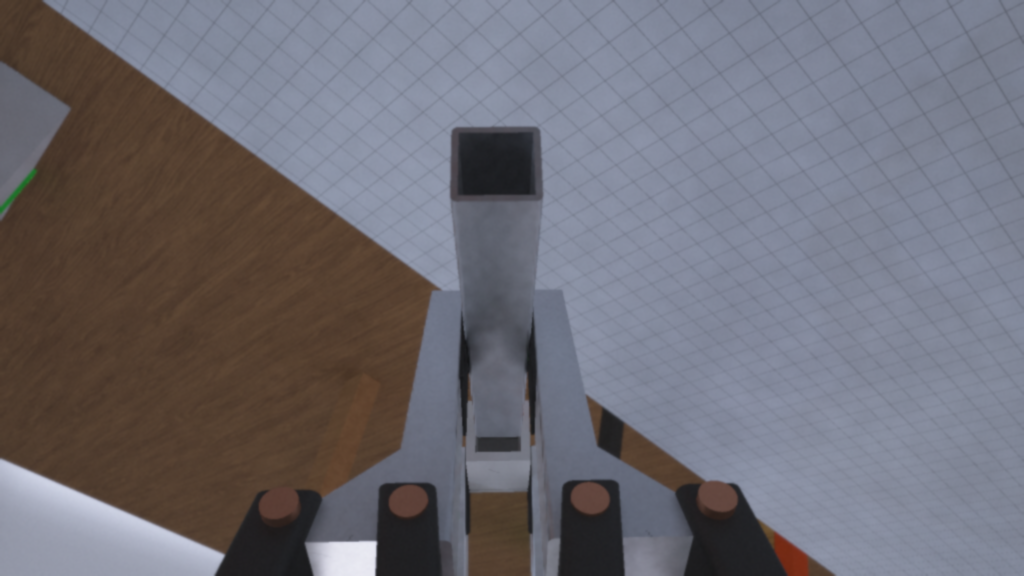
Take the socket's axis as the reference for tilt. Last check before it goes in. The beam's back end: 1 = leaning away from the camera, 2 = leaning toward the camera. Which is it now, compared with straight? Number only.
2
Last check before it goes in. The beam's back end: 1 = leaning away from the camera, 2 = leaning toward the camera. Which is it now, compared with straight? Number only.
2
